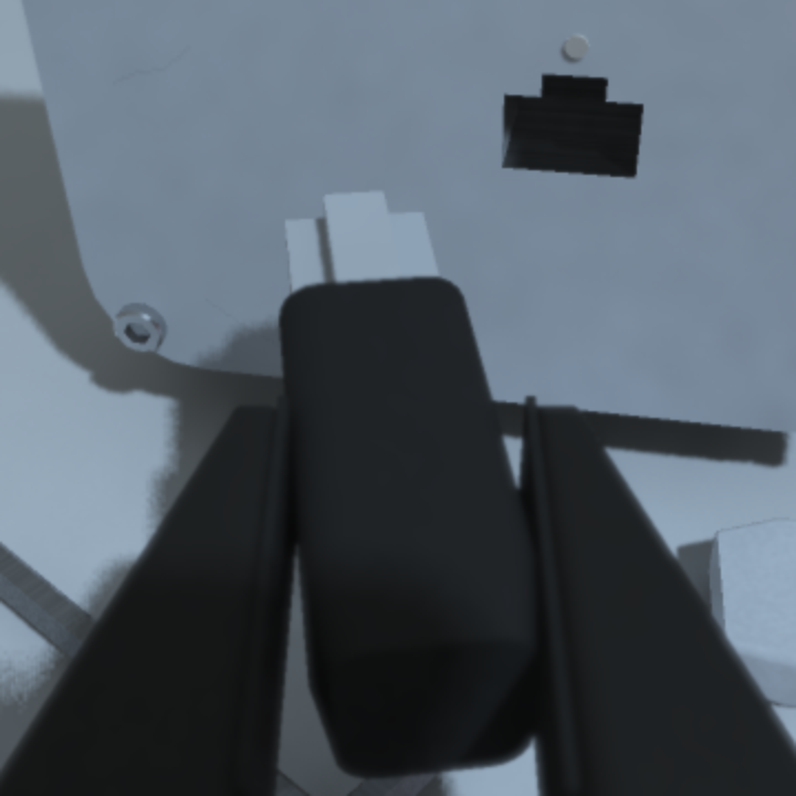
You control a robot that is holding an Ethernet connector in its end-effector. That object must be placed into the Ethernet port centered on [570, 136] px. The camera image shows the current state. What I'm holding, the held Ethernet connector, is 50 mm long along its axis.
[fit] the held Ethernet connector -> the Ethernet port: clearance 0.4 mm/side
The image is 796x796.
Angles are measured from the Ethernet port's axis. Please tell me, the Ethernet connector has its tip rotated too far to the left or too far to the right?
Too far to the left.

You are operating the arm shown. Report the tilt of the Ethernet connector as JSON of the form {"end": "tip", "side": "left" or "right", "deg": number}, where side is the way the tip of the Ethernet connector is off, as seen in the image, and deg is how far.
{"end": "tip", "side": "left", "deg": 17}

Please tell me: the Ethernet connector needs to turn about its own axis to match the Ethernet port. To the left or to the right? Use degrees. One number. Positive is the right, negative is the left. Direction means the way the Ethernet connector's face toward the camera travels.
-1

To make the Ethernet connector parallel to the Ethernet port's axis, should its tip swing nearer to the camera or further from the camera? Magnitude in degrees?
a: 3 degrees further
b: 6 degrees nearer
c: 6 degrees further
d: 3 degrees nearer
b

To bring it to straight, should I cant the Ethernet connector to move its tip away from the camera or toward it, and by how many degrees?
Tip toward the camera, 6°

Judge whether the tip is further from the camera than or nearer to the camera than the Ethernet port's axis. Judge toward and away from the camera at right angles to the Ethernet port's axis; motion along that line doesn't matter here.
Further

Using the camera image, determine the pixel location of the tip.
(354, 248)

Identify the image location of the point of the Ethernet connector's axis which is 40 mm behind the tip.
(413, 587)

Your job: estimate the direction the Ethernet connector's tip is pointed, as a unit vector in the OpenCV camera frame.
[-0.12, -0.65, 0.75]

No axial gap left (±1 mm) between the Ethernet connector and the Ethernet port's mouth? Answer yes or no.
No

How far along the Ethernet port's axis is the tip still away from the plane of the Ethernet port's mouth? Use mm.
15 mm

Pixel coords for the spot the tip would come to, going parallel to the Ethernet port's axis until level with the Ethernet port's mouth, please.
(391, 158)

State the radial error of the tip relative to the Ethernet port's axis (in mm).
17 mm
